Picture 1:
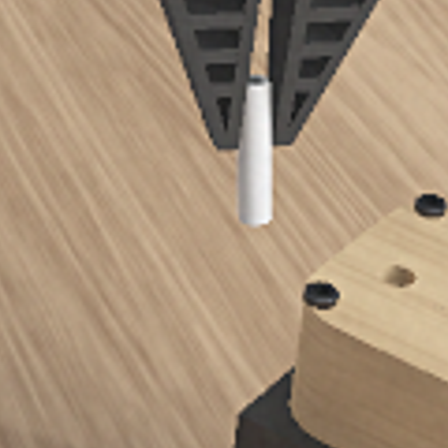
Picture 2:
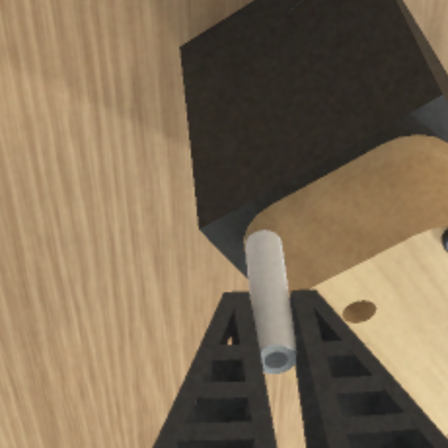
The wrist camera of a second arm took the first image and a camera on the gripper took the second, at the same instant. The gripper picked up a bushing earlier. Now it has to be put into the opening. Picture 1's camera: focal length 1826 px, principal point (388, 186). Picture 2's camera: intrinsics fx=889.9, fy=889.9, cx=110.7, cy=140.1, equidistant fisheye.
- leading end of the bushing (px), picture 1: (254, 217)
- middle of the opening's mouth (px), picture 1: (397, 276)
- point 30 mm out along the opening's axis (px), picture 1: (421, 138)
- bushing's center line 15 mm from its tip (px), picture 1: (253, 145)
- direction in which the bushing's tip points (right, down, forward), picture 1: [-0.02, 0.90, 0.43]
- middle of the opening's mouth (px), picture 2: (359, 311)
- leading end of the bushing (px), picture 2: (263, 245)
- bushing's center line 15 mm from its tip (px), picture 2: (270, 302)
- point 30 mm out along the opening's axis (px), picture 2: (389, 443)
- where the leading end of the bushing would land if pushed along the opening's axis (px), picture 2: (262, 237)
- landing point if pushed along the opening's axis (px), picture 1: (253, 225)
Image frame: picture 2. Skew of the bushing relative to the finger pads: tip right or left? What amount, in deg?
3.6 degrees right
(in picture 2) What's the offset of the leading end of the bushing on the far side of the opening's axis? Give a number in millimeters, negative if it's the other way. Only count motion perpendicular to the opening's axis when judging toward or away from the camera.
-26.1
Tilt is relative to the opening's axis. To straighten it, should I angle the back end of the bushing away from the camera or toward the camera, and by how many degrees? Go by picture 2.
Away from the camera, 9.0 degrees
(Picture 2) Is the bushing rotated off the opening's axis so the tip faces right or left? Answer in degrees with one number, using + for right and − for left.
1.2
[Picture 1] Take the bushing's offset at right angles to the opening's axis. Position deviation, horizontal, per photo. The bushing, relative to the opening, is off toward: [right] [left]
Left
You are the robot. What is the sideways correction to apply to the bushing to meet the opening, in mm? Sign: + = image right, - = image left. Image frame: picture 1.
+28.1 mm
